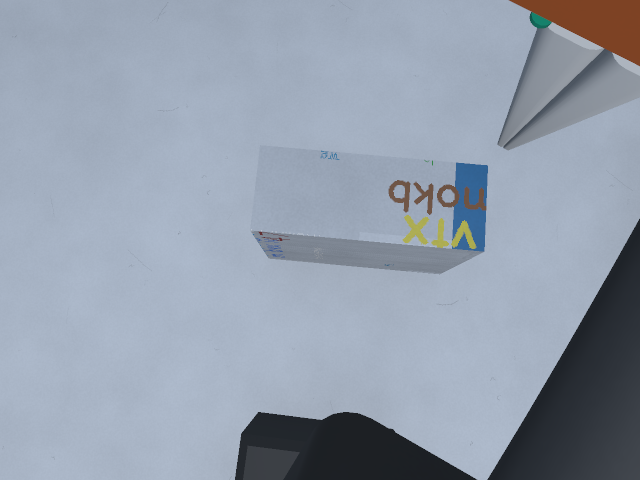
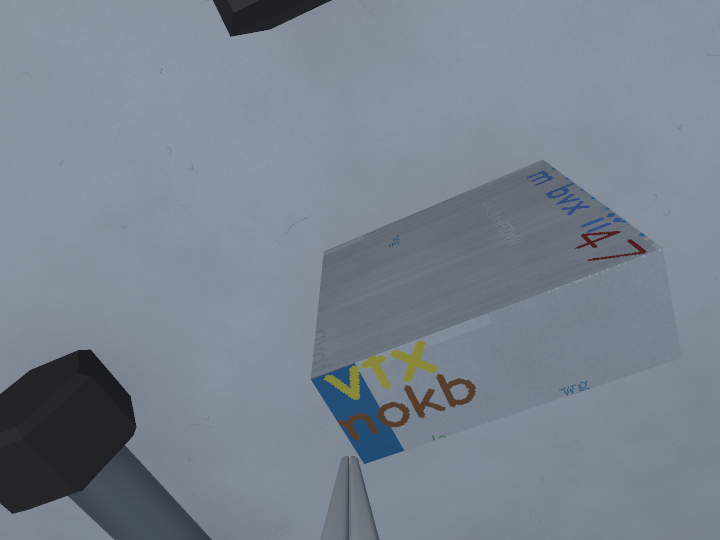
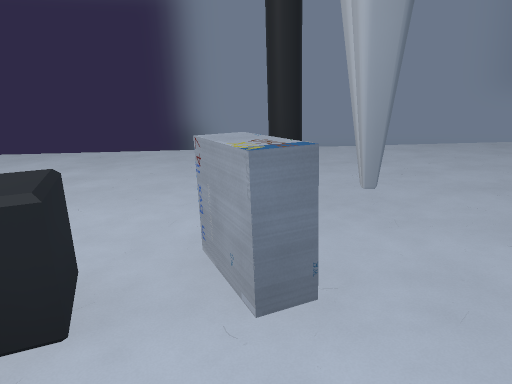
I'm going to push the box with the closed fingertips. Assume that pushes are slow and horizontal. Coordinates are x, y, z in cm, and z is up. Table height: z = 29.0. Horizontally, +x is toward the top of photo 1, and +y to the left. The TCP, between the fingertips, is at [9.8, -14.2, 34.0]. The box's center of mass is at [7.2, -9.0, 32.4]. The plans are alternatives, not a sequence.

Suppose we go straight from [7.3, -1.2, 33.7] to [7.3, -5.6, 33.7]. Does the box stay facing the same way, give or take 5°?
Yes

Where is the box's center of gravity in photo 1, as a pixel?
[362, 218]

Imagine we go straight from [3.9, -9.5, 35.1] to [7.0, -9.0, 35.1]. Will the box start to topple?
Yes.

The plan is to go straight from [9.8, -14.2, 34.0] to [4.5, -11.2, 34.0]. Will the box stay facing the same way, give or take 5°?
No
